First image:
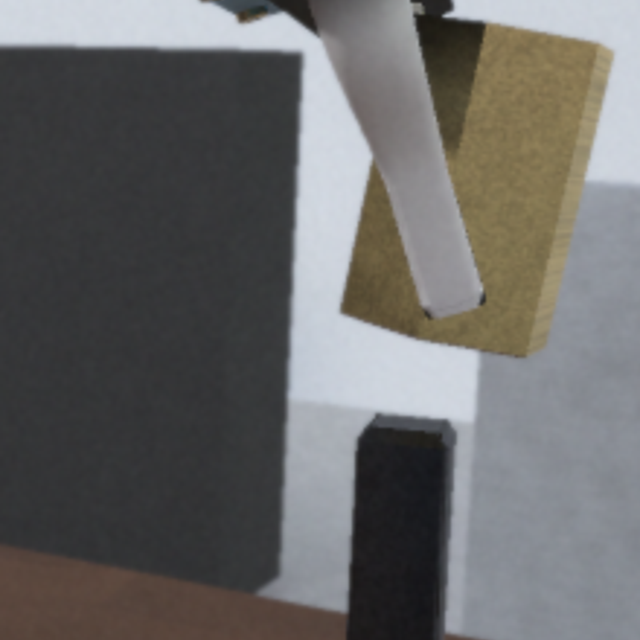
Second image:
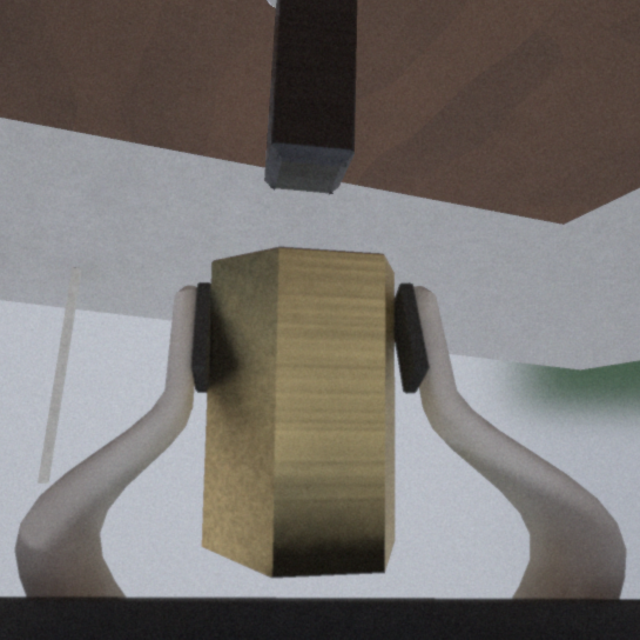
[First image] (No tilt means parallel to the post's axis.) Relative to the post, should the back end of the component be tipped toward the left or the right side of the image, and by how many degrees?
Toward the left side, 9 degrees
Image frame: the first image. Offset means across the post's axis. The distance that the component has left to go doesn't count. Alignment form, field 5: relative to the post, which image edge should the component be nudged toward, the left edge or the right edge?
Left edge
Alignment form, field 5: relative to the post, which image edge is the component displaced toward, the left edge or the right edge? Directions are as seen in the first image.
Right edge
